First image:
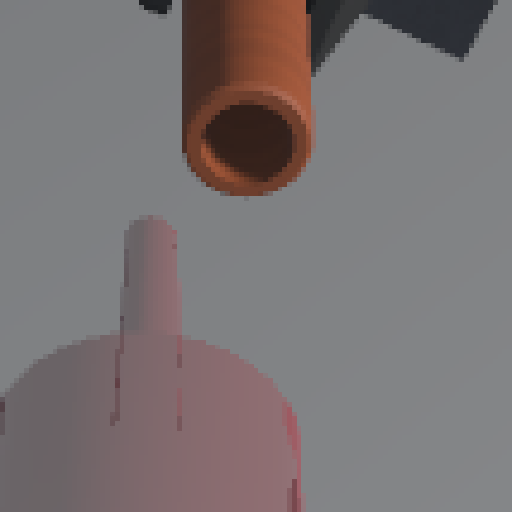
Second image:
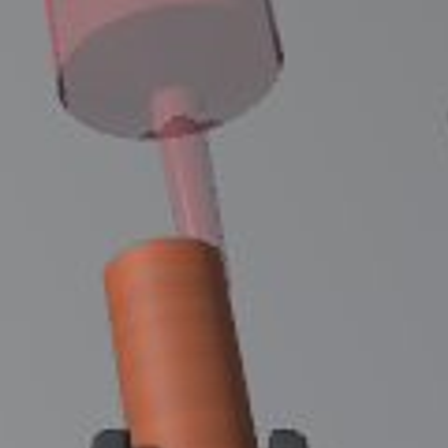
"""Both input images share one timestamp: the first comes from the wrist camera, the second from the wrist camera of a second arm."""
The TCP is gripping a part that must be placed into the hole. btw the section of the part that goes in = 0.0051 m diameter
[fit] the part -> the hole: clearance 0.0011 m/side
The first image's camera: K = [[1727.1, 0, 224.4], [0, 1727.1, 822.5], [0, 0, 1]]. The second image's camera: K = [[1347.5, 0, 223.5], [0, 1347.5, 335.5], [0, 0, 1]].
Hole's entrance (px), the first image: (247, 145)
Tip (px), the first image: (152, 237)
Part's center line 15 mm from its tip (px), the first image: (148, 368)
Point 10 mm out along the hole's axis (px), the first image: (249, 230)
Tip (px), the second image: (209, 287)
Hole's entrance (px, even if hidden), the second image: (162, 263)
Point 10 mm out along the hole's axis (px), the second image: (145, 164)
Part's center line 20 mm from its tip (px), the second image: (176, 107)
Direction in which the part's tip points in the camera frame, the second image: [0.17, 0.90, -0.40]
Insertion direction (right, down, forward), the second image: [0.17, 0.90, -0.40]
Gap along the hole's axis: 1.8 mm
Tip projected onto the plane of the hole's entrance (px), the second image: (212, 304)
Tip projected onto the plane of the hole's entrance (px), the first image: (152, 222)
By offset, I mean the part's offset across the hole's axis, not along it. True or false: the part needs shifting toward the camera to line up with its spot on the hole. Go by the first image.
True
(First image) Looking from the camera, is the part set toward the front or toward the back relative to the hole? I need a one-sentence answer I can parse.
It is set toward the back.
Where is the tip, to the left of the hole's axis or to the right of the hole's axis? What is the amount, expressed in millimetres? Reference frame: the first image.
7.5 mm left
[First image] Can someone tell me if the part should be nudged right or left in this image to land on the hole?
It should be nudged right.
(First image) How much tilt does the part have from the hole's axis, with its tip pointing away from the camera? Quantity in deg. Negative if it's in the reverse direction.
0
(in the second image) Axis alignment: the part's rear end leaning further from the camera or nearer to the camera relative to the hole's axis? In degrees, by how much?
0°
